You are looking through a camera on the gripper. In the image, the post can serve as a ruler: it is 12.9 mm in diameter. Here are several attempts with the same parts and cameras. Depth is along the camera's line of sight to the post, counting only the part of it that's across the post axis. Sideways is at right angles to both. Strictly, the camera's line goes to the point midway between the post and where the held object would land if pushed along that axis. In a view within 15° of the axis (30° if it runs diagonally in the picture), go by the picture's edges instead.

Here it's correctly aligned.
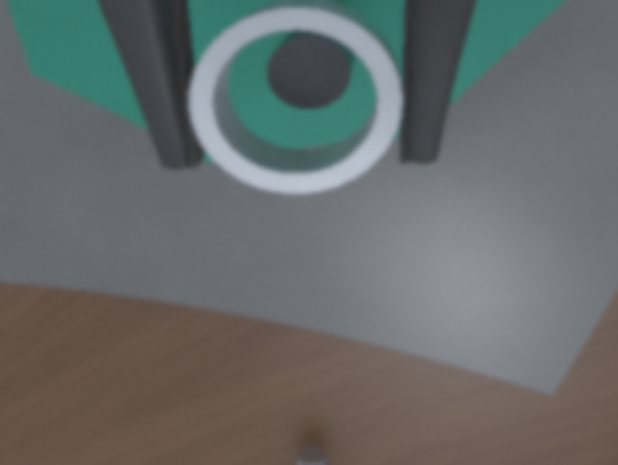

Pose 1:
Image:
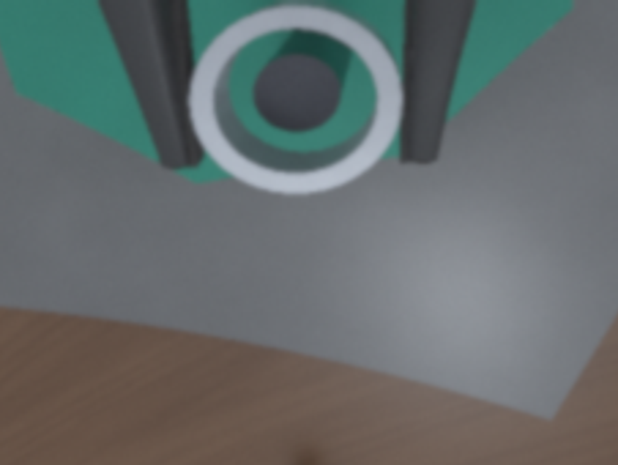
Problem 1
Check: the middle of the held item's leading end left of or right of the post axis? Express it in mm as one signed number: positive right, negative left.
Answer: 1.2
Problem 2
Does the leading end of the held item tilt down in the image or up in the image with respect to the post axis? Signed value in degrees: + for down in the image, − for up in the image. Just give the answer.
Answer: 1

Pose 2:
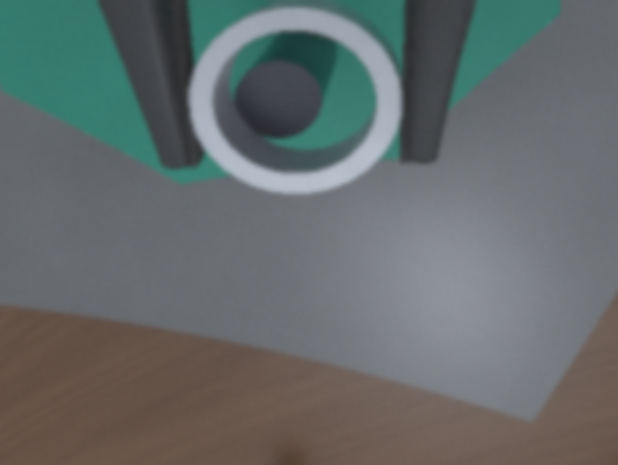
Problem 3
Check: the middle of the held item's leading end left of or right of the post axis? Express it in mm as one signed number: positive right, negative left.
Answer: 2.5
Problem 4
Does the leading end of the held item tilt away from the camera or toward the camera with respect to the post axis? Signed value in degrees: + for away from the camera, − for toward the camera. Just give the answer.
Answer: -1

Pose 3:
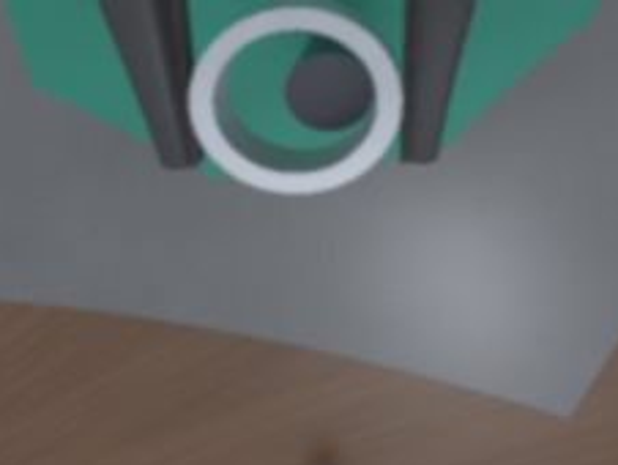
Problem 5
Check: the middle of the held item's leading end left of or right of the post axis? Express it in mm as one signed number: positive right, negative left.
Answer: -3.6
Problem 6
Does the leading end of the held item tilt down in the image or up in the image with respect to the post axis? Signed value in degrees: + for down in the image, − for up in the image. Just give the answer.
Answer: 0

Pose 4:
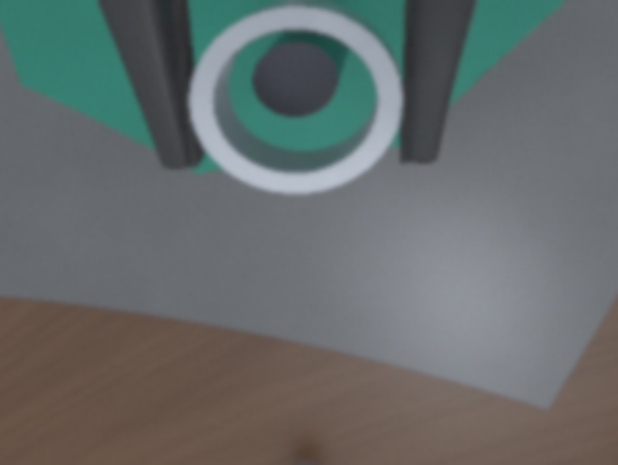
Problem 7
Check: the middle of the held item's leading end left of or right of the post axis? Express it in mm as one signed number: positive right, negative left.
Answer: 1.8
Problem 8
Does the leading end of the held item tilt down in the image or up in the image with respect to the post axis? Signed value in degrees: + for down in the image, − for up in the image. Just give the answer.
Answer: 0

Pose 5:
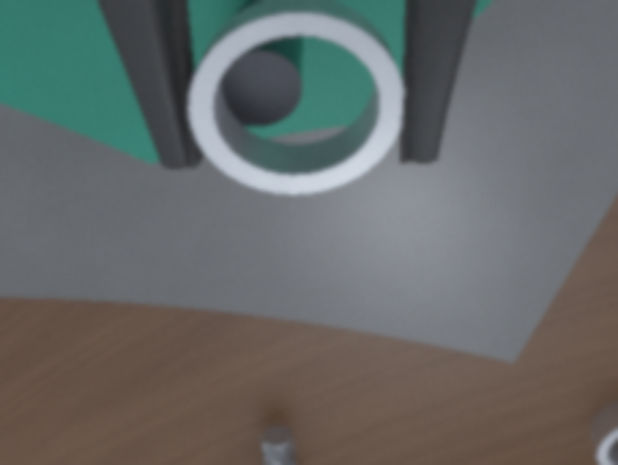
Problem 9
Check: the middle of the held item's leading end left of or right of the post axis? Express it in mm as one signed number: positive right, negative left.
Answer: 5.5
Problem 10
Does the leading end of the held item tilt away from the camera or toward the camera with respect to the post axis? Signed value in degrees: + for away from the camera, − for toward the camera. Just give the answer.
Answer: 0

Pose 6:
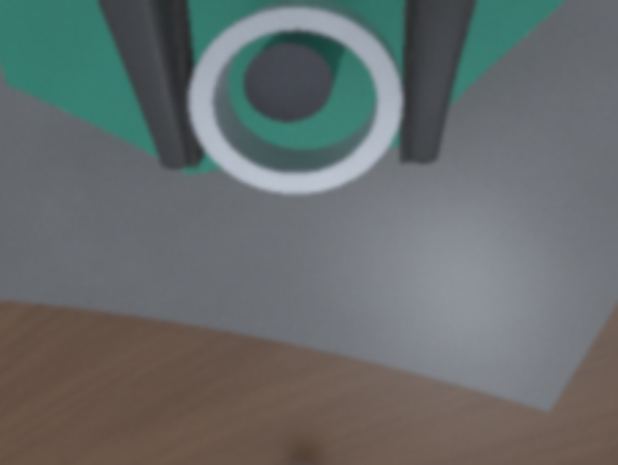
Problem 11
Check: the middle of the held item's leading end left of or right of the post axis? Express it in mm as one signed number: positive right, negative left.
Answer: 2.2
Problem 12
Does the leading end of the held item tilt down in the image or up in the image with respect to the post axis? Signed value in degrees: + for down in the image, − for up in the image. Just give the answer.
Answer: 0
